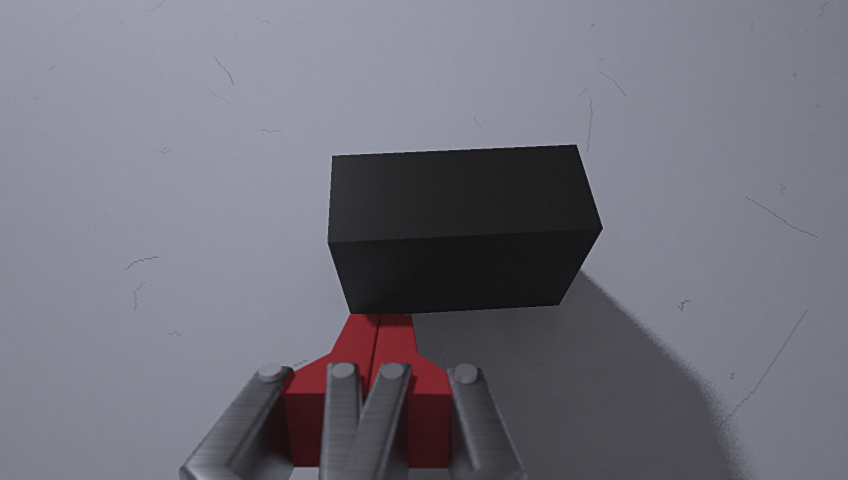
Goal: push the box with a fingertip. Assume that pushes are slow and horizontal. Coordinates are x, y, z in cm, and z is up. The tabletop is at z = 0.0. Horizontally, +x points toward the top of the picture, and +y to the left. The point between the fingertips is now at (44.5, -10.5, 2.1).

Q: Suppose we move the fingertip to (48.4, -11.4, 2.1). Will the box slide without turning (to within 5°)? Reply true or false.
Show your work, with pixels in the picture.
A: The push goes from (381, 346) to (416, 225).
In the picture, it goes mostly up.
The center of mass is at (455, 237).
The push's line passes left of the center of mass.
Pushing up, left of the center of mass, turns it clockwise.
Answer: false

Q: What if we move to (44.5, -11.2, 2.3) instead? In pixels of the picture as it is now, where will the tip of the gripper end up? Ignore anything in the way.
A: (406, 343)

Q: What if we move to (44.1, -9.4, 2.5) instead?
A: (336, 357)

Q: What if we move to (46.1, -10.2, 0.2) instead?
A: (380, 319)

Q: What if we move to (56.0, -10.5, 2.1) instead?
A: (395, 68)

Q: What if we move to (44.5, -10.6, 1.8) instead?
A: (387, 350)

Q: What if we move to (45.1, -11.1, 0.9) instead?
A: (405, 339)

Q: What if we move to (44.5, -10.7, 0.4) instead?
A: (393, 366)
